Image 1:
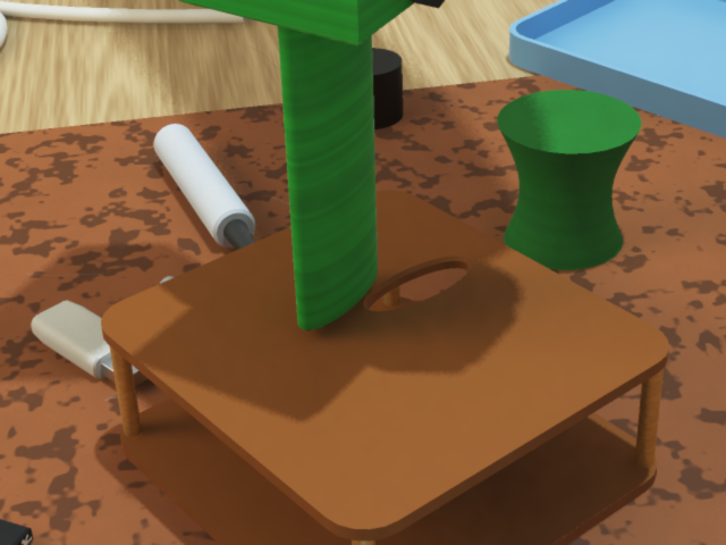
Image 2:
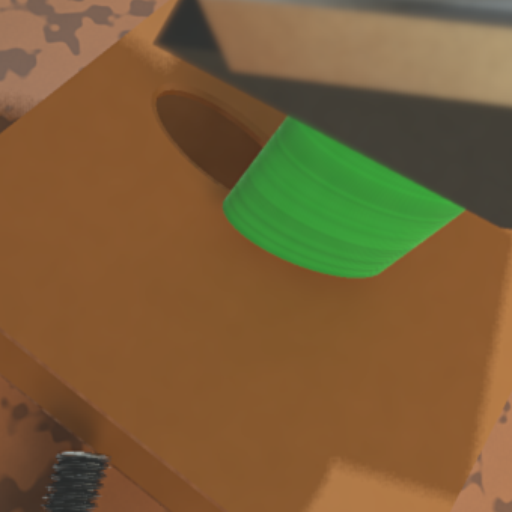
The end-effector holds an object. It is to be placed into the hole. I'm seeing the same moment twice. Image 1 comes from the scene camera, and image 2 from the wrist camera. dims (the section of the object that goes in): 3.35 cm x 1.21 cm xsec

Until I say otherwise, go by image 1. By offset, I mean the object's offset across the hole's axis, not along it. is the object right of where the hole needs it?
no

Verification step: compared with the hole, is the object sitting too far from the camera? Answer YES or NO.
NO

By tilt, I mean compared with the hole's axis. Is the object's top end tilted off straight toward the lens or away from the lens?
Toward the lens, 3 degrees.

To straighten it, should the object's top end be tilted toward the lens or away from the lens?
Away from the lens, 3 degrees.

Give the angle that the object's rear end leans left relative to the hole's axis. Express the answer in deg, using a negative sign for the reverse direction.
-1

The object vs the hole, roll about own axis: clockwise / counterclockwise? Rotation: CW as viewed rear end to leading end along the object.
Counterclockwise

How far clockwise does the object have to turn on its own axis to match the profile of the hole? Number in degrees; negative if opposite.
+19
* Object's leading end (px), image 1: (338, 297)
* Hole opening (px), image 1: (418, 282)
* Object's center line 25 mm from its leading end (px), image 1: (335, 216)
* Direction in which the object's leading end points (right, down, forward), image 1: [0.03, 0.82, 0.58]
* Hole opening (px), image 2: (227, 146)
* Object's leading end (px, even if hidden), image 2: (304, 236)
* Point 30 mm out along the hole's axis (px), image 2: (265, 80)
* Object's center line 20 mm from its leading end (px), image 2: (342, 200)
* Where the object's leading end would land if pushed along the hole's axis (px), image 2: (300, 240)
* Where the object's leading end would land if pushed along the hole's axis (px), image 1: (339, 307)

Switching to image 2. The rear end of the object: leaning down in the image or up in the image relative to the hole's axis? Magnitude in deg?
1 degree up
